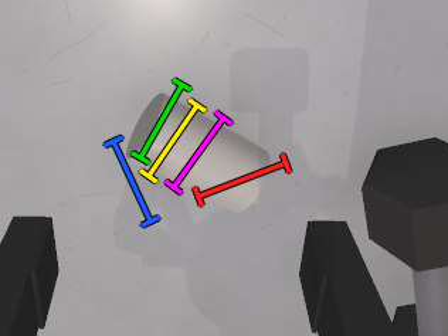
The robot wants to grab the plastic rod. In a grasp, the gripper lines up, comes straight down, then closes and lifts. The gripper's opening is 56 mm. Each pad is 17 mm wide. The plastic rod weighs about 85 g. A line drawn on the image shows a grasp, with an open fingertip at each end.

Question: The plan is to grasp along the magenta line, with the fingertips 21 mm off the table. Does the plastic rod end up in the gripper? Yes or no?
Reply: Yes
